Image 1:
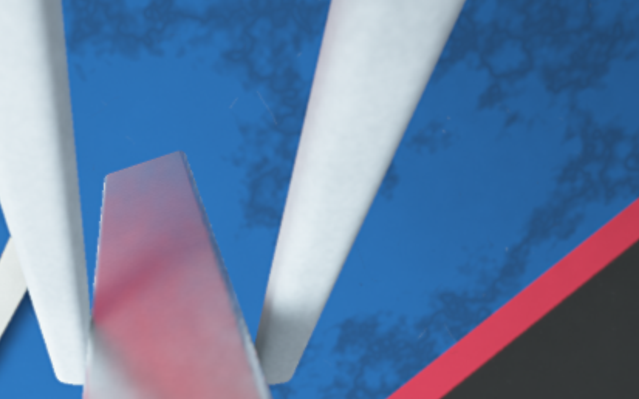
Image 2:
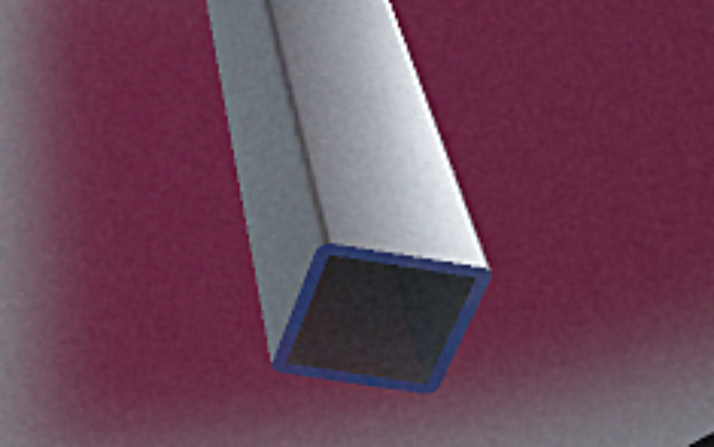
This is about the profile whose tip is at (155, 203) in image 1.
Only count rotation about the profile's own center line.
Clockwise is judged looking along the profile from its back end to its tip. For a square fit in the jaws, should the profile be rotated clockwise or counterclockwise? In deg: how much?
18° clockwise

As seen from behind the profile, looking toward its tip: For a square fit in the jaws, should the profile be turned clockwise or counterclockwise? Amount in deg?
18° clockwise

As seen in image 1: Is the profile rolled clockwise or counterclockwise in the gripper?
counterclockwise

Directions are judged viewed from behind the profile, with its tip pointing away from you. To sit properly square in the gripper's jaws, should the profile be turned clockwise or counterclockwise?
clockwise

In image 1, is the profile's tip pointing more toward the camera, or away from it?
away
